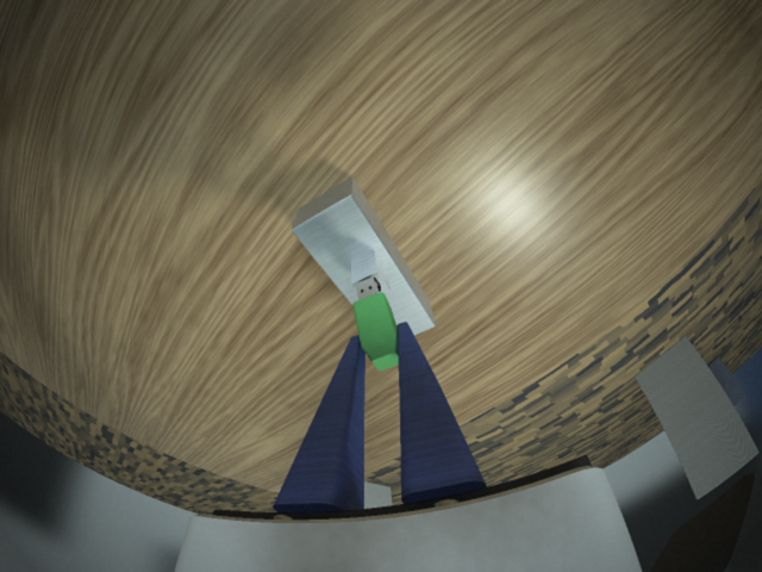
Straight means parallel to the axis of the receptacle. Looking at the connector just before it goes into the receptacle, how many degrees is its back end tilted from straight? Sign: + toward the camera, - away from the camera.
-6°

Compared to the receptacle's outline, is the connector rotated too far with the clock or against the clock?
with

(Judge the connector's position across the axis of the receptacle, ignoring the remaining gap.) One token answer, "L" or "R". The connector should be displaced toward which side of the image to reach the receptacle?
R

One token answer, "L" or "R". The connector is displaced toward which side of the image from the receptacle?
L

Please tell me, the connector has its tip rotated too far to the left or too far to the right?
Too far to the left.

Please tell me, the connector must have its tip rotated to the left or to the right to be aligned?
To the right.

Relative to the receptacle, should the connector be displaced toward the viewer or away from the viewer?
Away from the viewer

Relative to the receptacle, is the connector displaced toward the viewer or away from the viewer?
Toward the viewer
